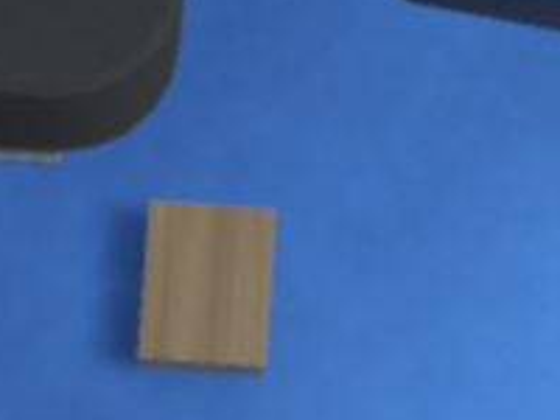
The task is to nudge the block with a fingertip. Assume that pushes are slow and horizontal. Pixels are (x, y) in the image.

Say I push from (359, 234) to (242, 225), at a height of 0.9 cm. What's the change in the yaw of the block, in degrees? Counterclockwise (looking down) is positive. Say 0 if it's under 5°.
18

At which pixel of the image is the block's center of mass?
(206, 289)

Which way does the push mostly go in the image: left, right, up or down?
left
